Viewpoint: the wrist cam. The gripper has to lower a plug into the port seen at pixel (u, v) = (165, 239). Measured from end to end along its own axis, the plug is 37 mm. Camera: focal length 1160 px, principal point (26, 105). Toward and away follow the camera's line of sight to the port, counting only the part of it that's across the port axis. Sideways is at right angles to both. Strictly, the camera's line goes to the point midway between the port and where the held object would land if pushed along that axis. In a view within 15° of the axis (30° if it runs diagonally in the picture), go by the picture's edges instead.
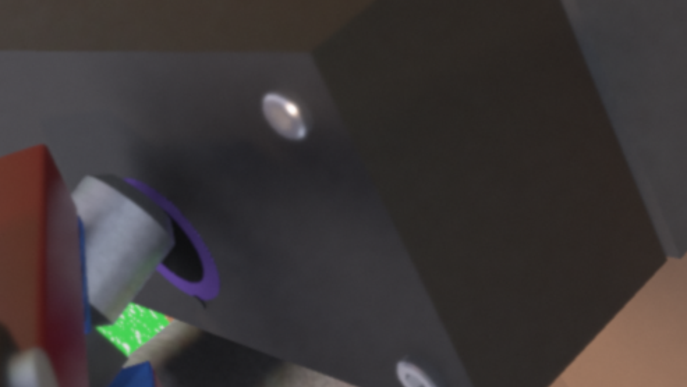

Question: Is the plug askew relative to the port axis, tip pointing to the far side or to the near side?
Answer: Near side
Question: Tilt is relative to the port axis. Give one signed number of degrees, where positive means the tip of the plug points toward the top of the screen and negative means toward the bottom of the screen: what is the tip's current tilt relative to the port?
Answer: 13
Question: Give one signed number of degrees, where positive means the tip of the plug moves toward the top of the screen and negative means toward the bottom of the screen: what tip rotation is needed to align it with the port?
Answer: -13
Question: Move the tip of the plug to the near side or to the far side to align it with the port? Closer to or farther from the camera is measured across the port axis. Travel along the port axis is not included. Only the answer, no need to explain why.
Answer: Far side
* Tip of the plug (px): (138, 197)
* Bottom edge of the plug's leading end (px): (169, 221)
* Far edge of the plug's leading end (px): (133, 201)
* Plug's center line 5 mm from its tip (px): (110, 235)
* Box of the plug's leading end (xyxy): [108, 173, 170, 222]
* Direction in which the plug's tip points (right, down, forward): [0.62, -0.77, 0.17]
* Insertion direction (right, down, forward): [0.76, -0.56, 0.35]
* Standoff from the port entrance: 2 mm
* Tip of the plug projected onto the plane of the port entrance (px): (154, 185)
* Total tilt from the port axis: 18 deg
